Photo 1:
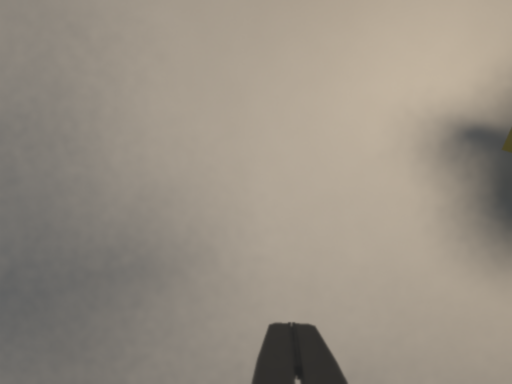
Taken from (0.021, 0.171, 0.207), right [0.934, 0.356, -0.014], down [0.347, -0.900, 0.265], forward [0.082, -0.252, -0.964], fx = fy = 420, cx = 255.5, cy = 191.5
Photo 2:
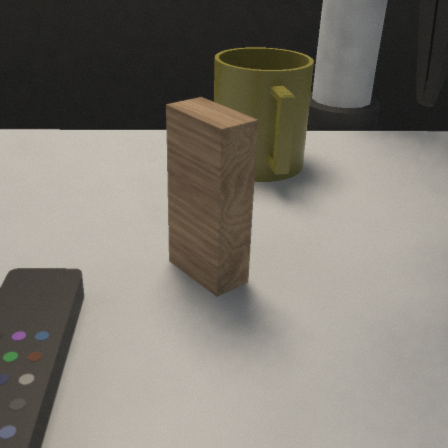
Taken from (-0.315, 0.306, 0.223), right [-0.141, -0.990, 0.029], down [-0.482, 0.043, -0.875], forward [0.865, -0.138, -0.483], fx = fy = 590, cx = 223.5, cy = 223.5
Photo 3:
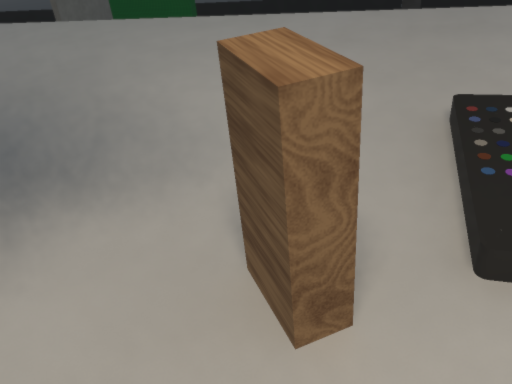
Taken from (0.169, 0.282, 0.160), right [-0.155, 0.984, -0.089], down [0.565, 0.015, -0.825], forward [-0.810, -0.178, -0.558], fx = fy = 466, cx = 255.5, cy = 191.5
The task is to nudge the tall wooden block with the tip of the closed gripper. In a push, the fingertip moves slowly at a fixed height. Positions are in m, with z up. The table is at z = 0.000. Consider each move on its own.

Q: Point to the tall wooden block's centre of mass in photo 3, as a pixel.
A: (290, 194)

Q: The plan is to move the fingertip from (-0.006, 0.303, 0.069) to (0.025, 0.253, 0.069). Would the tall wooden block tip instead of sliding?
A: Yes.

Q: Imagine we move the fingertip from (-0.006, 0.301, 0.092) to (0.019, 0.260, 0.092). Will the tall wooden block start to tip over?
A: Yes
